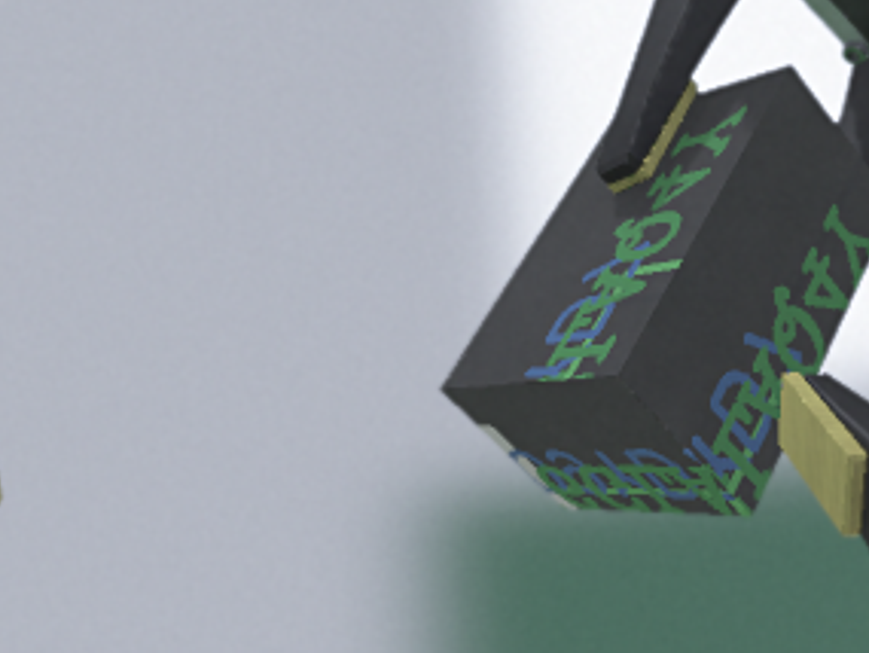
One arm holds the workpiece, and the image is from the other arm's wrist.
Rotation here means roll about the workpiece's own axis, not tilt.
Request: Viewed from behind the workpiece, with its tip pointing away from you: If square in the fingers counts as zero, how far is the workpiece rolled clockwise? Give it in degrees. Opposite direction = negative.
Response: -8
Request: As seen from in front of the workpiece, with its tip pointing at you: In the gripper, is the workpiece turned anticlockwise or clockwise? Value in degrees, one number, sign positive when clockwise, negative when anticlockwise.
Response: 8
